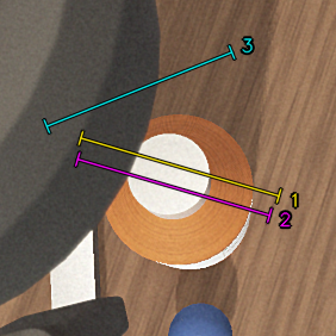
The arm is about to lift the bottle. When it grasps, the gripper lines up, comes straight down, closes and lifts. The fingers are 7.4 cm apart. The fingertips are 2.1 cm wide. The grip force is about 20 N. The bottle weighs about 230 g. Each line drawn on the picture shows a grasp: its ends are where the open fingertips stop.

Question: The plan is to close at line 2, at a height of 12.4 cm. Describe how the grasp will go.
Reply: It's held firmly, and lifts cleanly.
